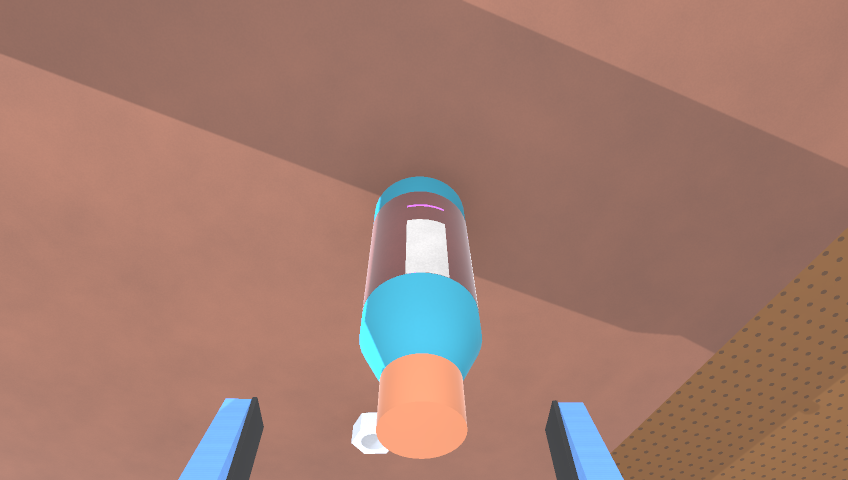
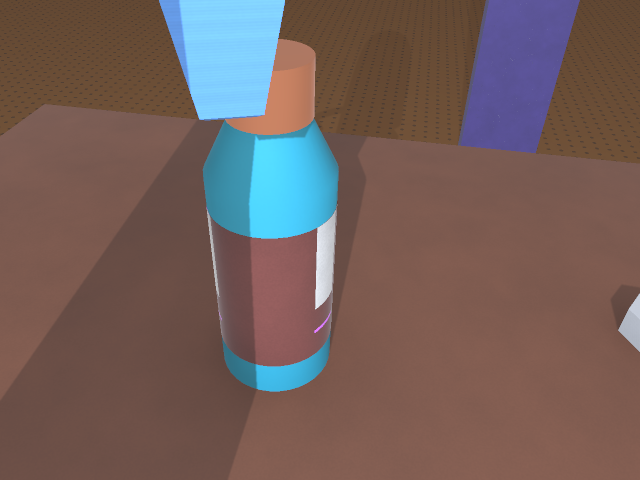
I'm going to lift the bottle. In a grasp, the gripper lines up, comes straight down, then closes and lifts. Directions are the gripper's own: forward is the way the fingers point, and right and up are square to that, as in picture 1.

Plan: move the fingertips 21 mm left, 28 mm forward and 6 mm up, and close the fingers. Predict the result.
A finger catches its edge, and pushes it aside.

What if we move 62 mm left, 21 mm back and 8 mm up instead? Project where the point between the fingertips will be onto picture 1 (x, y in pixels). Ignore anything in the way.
[140, 463]
